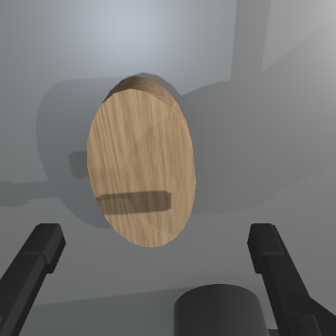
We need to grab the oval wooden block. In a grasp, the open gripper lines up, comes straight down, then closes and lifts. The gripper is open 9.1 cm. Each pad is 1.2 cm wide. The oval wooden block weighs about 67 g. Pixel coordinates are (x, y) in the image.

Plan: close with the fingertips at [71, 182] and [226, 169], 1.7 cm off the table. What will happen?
It's held firmly, and lifts cleanly.
